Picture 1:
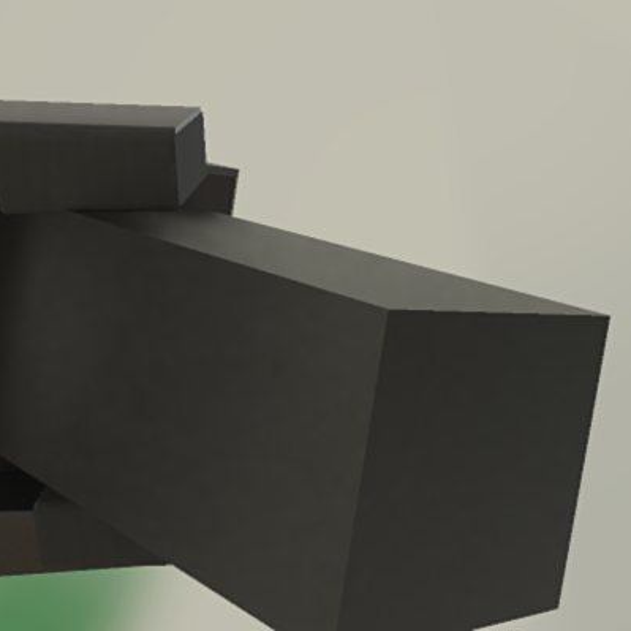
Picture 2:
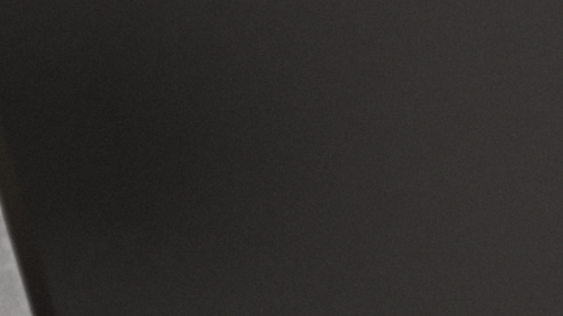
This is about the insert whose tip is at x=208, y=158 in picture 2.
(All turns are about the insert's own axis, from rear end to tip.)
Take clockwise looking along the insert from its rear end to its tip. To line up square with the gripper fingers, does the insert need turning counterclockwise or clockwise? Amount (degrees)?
14 degrees clockwise
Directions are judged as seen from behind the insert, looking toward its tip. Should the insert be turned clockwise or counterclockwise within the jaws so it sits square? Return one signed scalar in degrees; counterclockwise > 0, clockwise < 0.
-14
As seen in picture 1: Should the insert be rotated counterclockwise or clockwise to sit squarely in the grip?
Counterclockwise
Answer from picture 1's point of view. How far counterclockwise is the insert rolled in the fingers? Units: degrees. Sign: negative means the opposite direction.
-14
